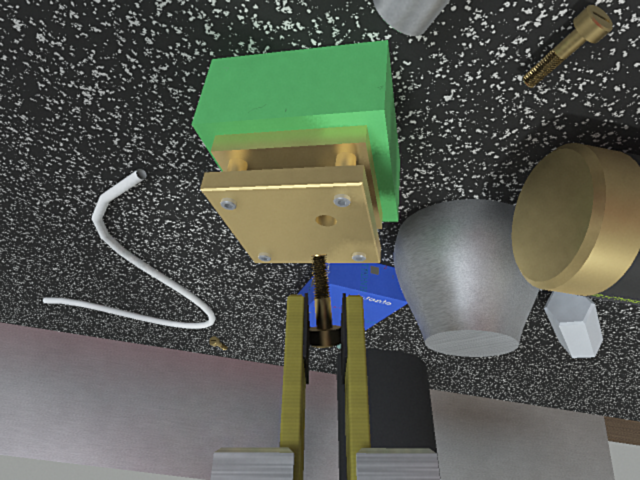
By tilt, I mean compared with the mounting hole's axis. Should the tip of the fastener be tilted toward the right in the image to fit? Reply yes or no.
yes

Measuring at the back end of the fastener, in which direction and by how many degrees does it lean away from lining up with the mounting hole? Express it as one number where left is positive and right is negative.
-11.5°

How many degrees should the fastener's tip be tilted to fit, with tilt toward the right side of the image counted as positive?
11.5°

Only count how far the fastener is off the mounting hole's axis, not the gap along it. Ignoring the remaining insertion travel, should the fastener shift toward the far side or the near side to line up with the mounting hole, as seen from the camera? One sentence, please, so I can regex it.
It should shift toward the far side.

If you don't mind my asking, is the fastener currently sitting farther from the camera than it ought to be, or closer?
closer

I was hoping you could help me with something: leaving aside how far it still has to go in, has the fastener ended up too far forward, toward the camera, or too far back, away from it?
forward

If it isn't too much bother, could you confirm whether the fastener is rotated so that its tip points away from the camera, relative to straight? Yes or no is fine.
No

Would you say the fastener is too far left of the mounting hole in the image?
Yes

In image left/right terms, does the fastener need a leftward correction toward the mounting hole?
No
